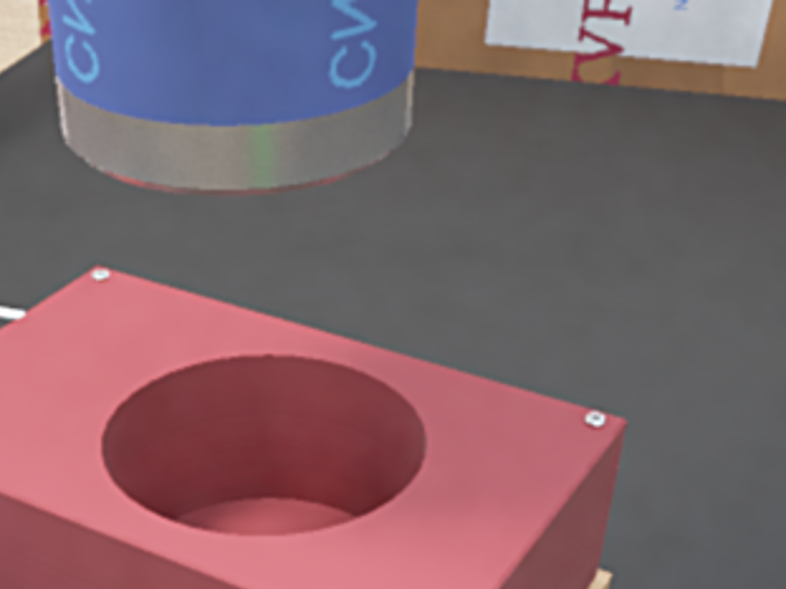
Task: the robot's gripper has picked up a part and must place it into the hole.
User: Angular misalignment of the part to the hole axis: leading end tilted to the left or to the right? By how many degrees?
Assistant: 0°
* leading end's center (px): [236, 128]
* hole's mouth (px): [263, 437]
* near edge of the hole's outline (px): [266, 536]
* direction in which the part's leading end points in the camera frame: [0.02, 0.76, 0.65]
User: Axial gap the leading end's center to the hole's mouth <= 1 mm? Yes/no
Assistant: no
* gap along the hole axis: 66.9 mm
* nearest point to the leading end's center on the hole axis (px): [259, 135]
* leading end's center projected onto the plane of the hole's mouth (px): [244, 428]
